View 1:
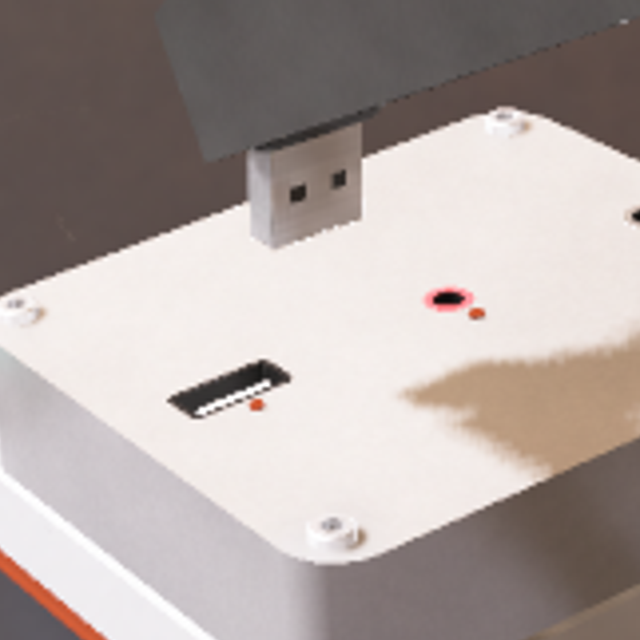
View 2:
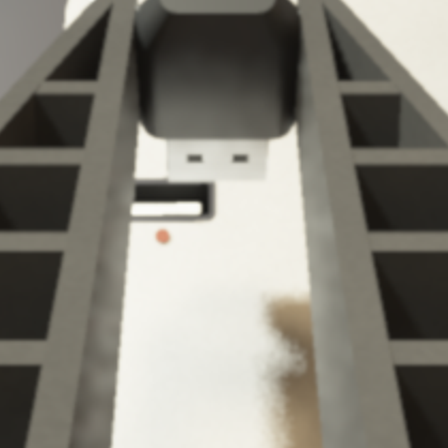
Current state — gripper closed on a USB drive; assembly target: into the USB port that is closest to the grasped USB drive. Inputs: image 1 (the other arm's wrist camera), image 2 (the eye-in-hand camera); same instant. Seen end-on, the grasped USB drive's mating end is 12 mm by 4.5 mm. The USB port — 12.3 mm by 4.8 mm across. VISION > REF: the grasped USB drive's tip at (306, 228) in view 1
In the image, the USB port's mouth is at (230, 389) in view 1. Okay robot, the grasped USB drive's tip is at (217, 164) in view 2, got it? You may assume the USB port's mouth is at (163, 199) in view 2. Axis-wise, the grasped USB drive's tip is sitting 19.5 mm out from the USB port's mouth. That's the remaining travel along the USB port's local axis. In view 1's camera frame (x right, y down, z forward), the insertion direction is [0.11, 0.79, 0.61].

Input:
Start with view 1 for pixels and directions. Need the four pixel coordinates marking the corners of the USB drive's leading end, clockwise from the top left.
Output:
(249, 237), (339, 206), (364, 219), (273, 251)

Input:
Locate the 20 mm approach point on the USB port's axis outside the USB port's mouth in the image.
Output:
(218, 229)

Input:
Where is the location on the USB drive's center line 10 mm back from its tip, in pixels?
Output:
(305, 142)

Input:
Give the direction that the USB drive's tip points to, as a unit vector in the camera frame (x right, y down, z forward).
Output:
[0.08, 0.80, 0.60]

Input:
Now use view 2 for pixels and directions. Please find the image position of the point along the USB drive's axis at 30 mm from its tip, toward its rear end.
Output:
(217, 26)

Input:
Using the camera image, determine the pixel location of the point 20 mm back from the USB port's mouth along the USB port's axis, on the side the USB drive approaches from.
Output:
(153, 123)

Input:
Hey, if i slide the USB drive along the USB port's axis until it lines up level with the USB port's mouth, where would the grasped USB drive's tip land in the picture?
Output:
(222, 238)

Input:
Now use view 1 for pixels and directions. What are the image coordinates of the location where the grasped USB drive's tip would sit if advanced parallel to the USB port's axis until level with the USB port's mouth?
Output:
(314, 384)

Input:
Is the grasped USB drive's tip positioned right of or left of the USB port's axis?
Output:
right

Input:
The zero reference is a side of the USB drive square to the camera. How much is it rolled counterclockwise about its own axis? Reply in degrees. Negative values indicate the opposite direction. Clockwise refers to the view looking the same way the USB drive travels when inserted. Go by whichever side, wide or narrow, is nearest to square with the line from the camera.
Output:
35

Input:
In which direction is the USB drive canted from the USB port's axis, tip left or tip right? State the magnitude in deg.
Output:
left, 2°

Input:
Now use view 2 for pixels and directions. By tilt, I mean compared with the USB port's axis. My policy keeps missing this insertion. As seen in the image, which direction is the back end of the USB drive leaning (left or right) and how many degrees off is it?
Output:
Right, 2 degrees
